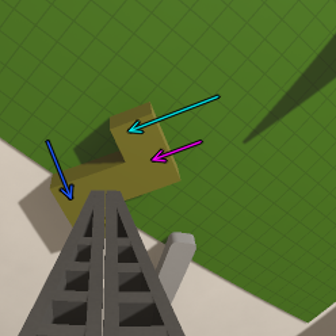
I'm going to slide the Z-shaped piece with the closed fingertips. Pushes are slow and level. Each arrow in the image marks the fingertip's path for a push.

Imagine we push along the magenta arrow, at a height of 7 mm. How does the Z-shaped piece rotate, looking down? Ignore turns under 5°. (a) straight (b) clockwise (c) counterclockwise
a
